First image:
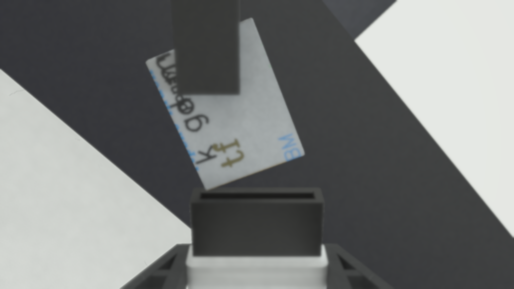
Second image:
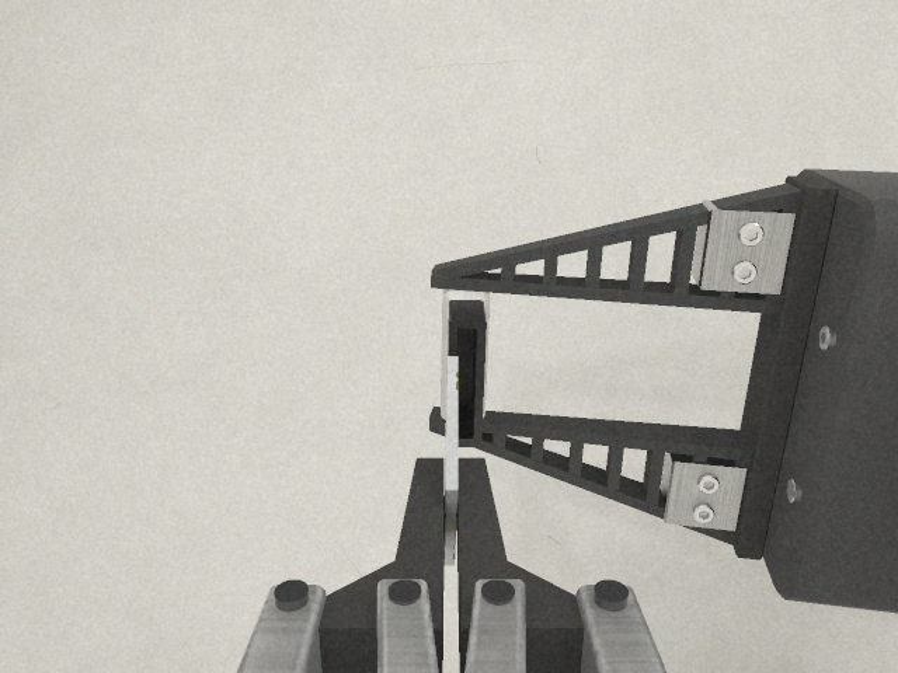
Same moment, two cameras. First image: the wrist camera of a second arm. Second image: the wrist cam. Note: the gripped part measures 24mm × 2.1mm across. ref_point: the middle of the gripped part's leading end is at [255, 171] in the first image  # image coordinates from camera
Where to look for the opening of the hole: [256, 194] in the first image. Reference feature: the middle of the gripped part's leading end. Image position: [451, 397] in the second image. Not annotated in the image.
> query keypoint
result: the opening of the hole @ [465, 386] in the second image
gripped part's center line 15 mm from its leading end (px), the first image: [229, 112]
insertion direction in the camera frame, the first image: [0.00, 0.94, 0.34]
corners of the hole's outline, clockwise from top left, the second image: [458, 329], [476, 330], [472, 439], [455, 439]
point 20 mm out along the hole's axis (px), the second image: [468, 430]
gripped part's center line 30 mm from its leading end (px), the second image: [450, 520]
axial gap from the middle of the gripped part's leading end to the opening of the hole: 4.5 mm
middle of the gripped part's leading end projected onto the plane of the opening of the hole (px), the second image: [451, 387]
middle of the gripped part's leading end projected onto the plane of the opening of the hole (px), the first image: [255, 189]
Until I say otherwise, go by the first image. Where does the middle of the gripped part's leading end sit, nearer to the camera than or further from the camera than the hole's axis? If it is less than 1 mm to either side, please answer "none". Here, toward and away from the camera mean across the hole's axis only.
further
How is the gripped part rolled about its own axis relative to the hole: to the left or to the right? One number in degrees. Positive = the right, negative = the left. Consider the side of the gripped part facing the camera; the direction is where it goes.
0
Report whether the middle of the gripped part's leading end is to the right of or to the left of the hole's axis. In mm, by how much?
left, 0.4 mm
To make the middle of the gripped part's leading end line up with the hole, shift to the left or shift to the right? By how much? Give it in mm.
right, 0.4 mm
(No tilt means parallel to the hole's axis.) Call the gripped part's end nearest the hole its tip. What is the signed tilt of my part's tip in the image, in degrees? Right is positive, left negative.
22°
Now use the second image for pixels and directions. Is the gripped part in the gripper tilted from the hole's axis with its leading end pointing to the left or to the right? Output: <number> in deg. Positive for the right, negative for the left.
1
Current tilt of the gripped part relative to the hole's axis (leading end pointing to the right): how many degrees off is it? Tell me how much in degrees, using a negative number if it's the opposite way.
1
